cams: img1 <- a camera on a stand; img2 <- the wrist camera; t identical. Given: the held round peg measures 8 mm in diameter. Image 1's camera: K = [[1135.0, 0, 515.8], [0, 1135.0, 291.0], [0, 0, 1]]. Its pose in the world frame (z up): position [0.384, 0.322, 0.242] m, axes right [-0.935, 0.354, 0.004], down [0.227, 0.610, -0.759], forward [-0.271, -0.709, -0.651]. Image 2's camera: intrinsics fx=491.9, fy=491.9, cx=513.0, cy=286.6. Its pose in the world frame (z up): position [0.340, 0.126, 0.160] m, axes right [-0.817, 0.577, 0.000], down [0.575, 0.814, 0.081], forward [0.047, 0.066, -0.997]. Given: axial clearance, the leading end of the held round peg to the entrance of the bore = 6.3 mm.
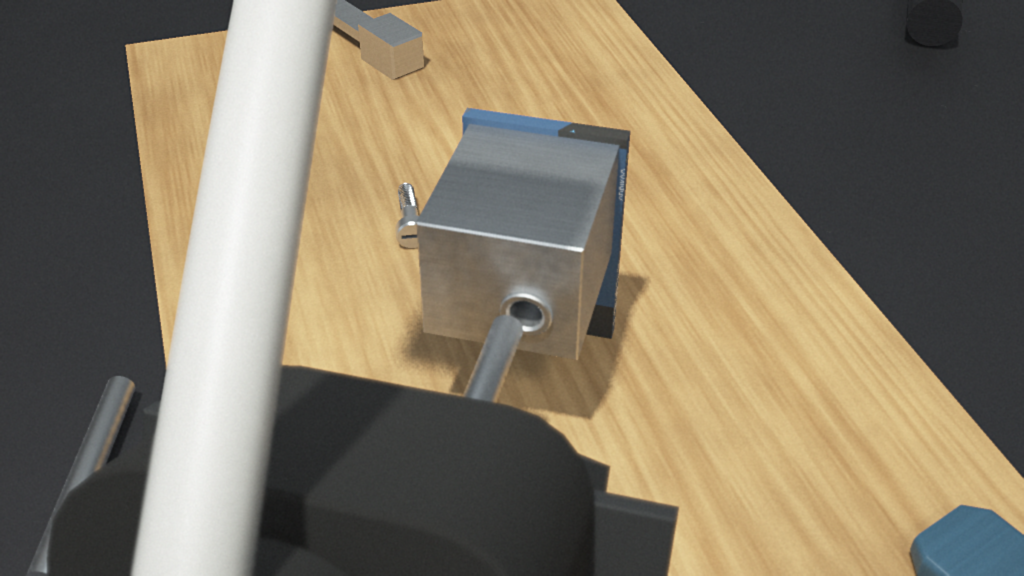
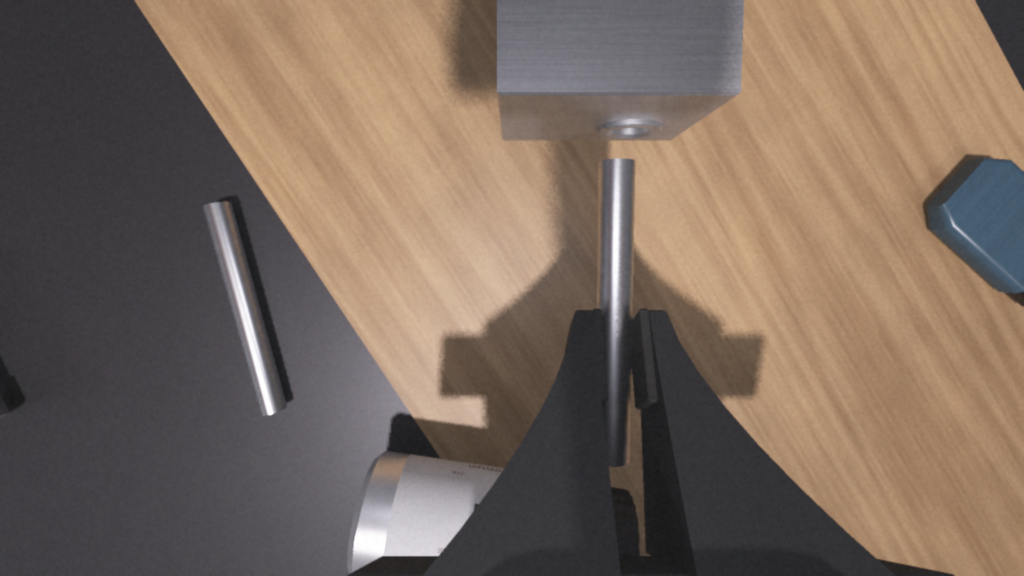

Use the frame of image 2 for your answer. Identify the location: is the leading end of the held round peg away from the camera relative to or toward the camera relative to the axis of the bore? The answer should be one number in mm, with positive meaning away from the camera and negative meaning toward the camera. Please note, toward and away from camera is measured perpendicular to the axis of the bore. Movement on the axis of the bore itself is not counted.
-1.6

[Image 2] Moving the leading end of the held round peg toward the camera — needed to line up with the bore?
no

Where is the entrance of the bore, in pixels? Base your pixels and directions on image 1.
(525, 315)

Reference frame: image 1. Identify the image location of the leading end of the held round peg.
(507, 327)

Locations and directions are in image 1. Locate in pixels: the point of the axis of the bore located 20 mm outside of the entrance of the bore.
(505, 369)

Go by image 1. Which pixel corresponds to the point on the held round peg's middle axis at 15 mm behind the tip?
(492, 367)

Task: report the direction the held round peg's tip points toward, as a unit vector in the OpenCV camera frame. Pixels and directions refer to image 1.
[0.25, -0.63, 0.74]

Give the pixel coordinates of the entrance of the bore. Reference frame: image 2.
(629, 133)

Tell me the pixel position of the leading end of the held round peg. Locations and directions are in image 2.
(616, 161)

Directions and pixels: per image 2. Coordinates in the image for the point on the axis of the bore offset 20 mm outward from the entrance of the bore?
(627, 224)

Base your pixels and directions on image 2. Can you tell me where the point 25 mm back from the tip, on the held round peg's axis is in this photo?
(615, 274)

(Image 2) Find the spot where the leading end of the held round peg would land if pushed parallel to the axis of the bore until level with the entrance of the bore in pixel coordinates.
(617, 132)

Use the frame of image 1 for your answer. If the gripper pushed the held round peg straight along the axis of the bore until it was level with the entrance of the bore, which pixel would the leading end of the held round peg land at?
(514, 311)
